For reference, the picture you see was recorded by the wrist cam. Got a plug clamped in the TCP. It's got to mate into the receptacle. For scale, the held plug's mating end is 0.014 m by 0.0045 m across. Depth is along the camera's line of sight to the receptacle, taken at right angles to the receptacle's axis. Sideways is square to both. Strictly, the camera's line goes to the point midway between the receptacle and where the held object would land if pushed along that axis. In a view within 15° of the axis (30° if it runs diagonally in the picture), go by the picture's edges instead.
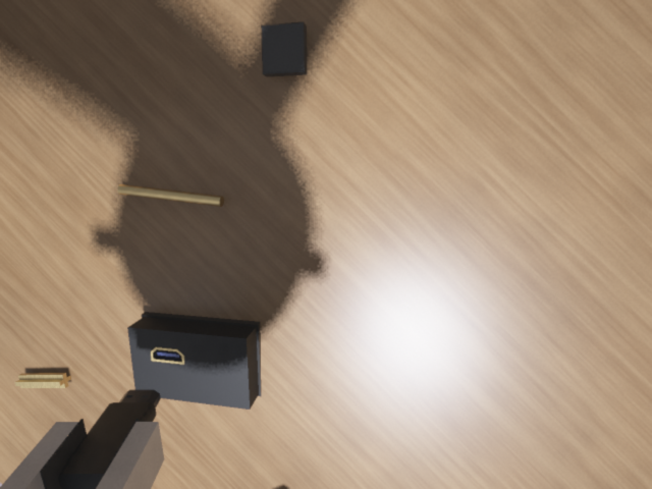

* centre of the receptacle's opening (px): (167, 355)
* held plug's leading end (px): (142, 394)
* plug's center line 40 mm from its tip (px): (88, 479)
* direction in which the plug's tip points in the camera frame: [0.00, -0.31, 0.95]
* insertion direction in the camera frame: [0.19, -0.24, 0.95]
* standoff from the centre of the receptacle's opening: 23 mm
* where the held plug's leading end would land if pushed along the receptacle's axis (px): (174, 364)
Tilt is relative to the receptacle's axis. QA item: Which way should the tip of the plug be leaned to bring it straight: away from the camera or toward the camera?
The tip should be leaned 4.9° toward the camera.
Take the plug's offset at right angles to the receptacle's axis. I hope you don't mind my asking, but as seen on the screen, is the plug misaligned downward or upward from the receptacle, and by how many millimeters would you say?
Downward, 5 mm
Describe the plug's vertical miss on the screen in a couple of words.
Too far down
